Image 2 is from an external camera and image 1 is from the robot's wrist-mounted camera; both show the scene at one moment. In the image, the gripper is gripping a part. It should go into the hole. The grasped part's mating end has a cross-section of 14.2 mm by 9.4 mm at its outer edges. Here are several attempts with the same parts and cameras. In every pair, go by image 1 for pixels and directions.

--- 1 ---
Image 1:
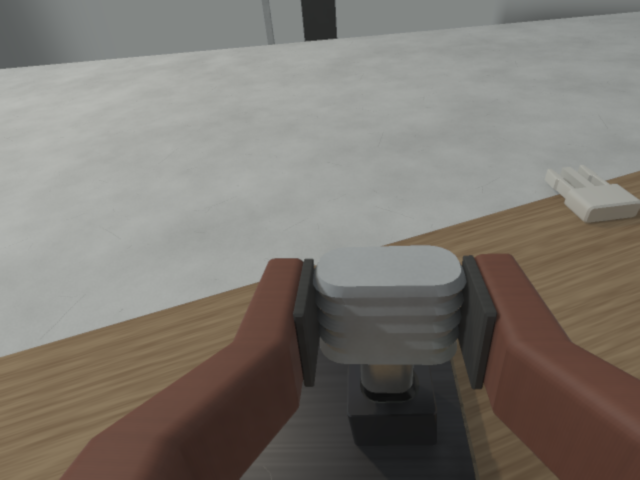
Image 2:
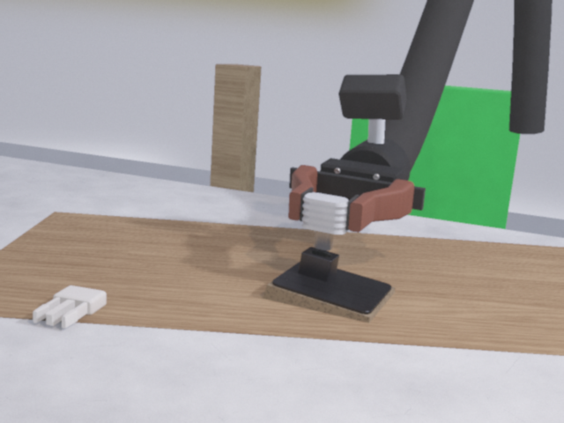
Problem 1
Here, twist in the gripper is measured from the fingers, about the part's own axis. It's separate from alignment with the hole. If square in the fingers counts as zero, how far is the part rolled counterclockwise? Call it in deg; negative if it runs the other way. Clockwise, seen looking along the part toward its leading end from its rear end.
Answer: 0
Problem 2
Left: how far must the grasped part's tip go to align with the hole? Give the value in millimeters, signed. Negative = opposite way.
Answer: -0.6
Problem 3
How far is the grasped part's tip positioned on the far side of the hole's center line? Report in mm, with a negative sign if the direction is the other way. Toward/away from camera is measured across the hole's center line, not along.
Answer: -1.6
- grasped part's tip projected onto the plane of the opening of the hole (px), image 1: (387,388)

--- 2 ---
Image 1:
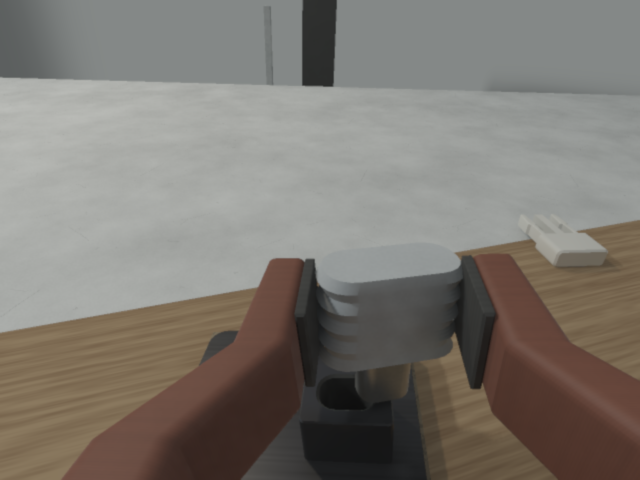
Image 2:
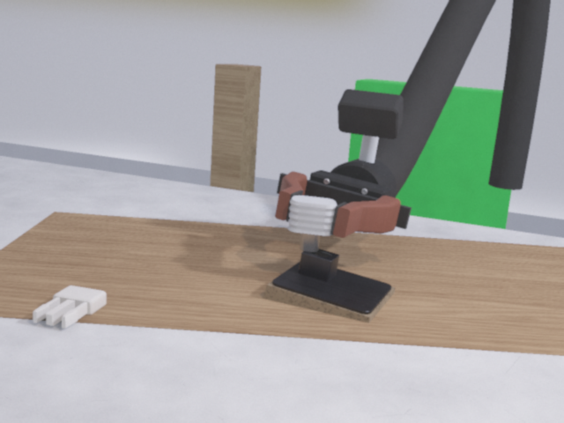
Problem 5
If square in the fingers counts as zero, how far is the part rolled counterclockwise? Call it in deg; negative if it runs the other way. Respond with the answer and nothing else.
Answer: 17
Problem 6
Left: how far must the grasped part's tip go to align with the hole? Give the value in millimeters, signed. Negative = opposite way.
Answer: 9.5
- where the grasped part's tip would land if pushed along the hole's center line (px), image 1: (381,390)

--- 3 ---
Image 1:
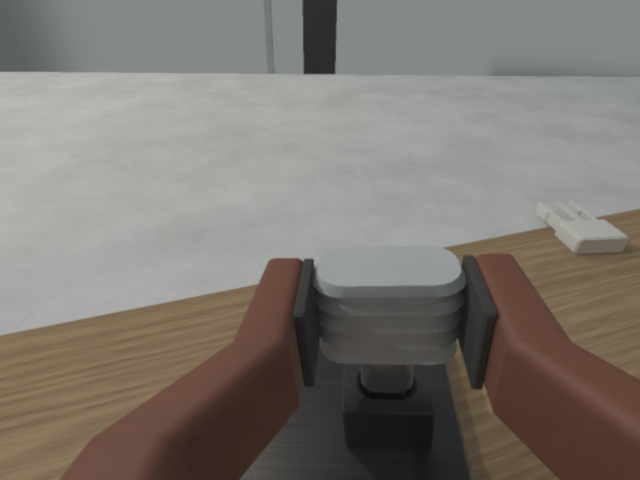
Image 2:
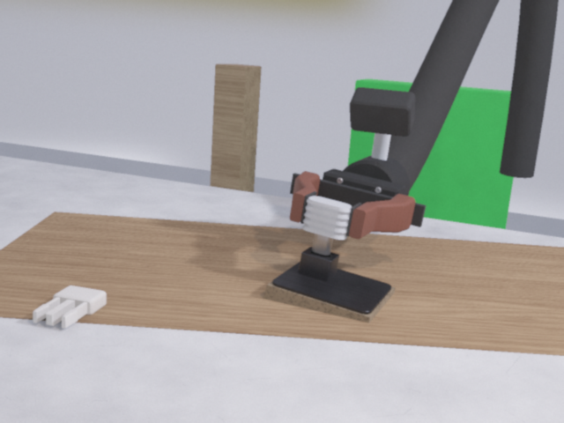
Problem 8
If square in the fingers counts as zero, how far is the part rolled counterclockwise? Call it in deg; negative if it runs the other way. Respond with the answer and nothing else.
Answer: 0
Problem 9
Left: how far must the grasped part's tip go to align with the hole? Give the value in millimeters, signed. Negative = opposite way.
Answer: 0.0
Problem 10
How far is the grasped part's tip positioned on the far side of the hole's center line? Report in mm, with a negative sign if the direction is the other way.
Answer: 0.0
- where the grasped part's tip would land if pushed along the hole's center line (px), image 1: (386,381)
